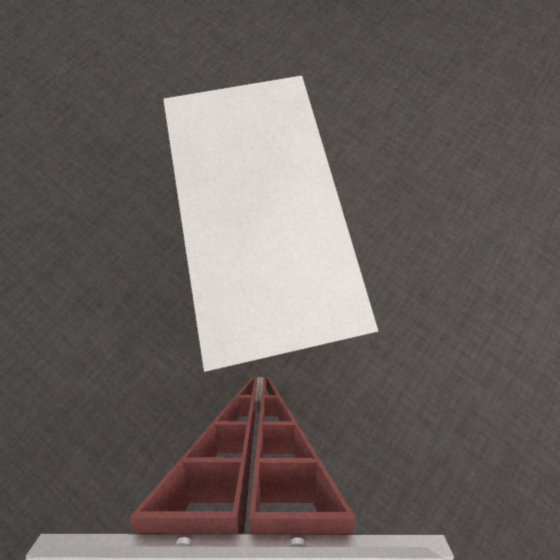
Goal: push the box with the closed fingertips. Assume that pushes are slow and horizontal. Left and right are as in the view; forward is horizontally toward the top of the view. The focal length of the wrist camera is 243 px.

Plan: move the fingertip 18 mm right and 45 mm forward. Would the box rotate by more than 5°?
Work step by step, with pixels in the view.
The push goes from (260, 382) to (288, 310).
In the view, it goes mostly up.
The center of mass is at (263, 229). Projected to the push's height, it's at (265, 242).
The push's line passes right of the center of mass.
Pushing up, right of the center of mass, turns it counterclockwise.
Answer: Yes
